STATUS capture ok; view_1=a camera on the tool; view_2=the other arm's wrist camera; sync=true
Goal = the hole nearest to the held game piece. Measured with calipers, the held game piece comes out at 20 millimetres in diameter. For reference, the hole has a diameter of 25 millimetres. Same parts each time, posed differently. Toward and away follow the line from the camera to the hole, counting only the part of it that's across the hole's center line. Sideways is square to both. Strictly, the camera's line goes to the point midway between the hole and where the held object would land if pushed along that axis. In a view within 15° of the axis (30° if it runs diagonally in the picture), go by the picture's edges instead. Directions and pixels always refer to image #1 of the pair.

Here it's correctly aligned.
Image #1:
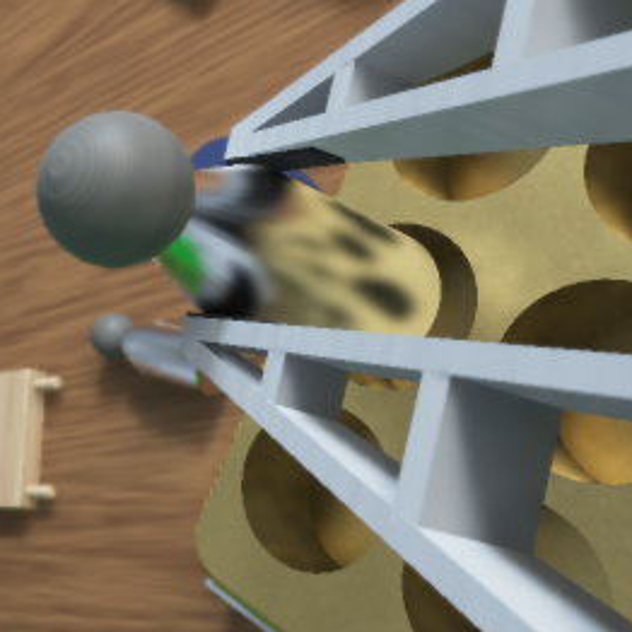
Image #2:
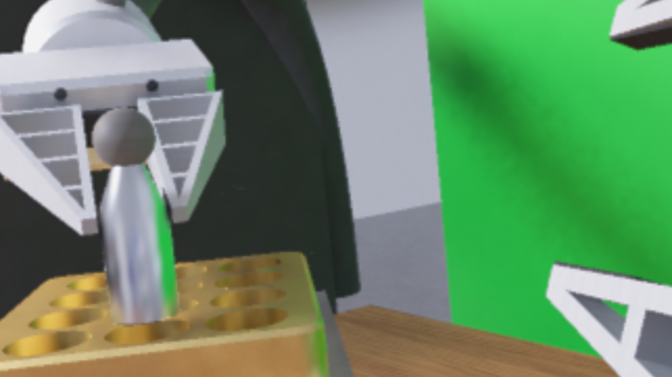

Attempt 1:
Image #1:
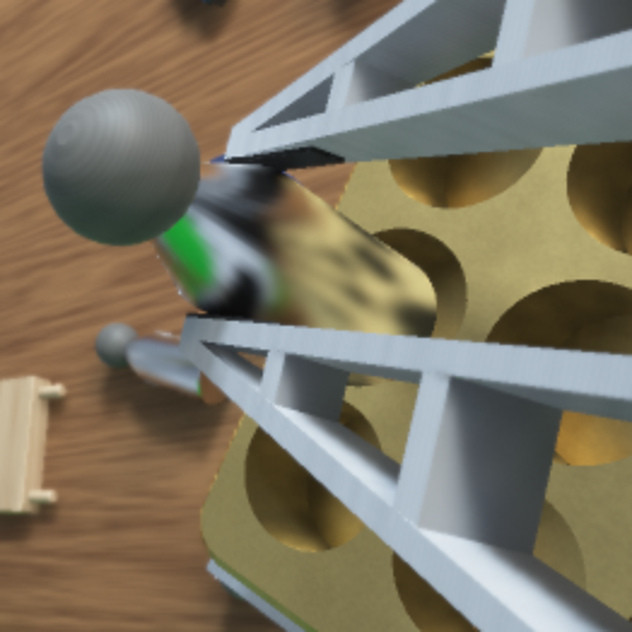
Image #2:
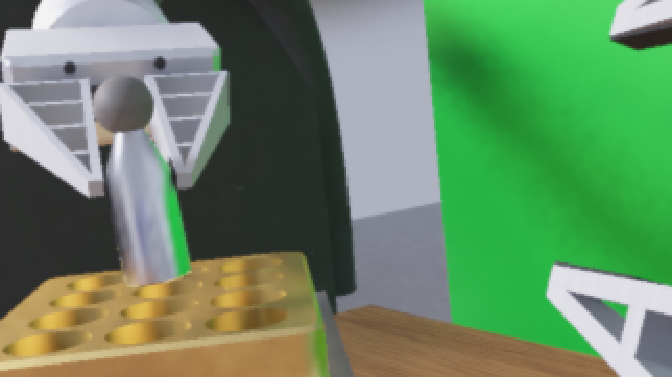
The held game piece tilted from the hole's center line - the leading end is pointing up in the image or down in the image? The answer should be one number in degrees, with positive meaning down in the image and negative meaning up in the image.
4
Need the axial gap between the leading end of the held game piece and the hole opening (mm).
13.9 mm

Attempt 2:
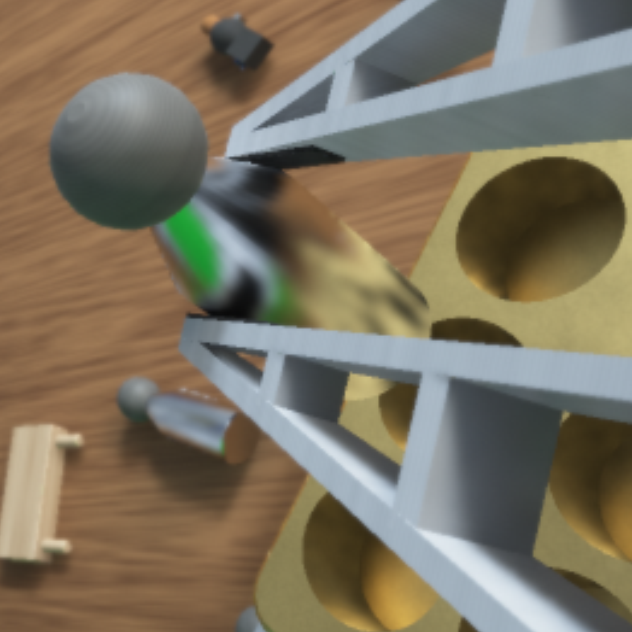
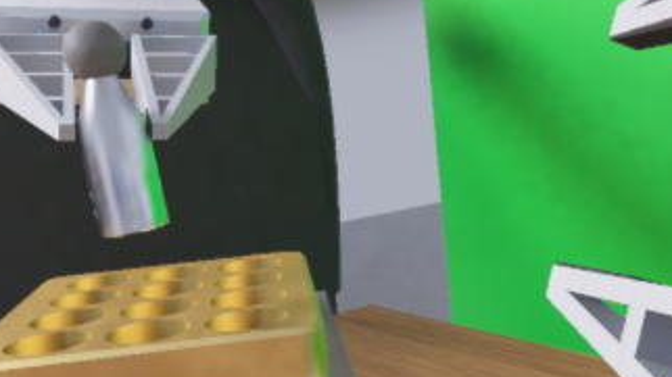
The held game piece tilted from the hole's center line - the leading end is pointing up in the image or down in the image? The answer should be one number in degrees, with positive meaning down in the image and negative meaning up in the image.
6
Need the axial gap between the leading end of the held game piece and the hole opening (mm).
30.2 mm

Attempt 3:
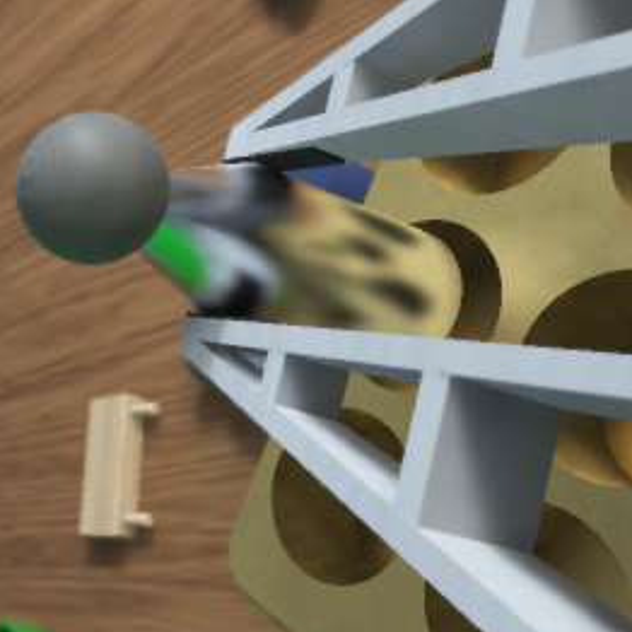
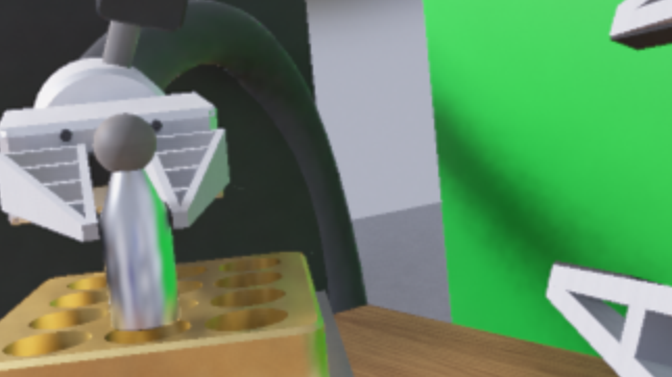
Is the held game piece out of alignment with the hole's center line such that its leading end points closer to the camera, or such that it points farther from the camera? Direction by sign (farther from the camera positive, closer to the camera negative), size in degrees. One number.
0
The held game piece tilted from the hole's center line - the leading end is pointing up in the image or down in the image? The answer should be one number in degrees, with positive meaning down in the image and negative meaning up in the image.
0
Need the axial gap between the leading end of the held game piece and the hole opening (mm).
2.8 mm
